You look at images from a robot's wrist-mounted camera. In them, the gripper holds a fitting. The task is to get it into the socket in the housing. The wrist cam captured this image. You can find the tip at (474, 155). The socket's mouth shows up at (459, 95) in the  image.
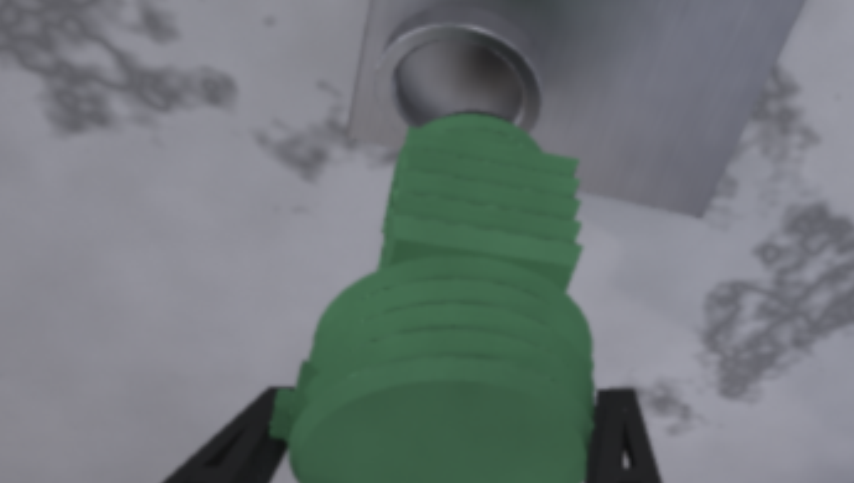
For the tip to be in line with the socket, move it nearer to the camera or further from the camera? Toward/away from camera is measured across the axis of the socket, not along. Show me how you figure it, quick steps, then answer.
Tip at (474, 155), socket at (459, 95)
Gap along the axis ≈ 13.9 mm
Pushed straight in, it lands at (482, 120)
Its miss has a component of 19.8 px further from the camera
Scale that way ≈ 3.27 px/mm
Offset = 19.8 / 3.27 = 6.1 mm
Answer: Nearer

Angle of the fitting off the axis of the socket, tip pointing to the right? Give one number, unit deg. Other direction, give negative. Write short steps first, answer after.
Tip at (474, 155)
50 mm back along its center line: (460, 313)
If it were straight, that would be at (442, 314)
The difference has a component of 17.4 px to the right
At about 5.25 px/mm, that's 17.4 / 5.25 = 3.3 mm
Its rear end leans asin(3.3 / 50) = 4° that way, so its tip points to the left
Answer: -4

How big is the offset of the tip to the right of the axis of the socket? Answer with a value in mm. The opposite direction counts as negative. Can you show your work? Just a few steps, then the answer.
Tip at (474, 155), socket at (459, 95)
Gap along the axis ≈ 13.9 mm
Pushed straight in, it lands at (482, 120)
Its miss has a component of 27.6 px to the right
Scale that way ≈ 4.23 px/mm
Offset = 27.6 / 4.23 = 6.5 mm
Answer: 6.5

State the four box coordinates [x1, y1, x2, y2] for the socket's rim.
[394, 42, 522, 144]

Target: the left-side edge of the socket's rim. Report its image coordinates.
(395, 81)

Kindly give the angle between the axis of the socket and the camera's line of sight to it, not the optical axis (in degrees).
36

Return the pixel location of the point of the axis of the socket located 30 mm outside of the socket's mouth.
(440, 174)

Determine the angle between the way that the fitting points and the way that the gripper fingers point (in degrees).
14

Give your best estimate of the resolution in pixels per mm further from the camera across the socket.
3.3
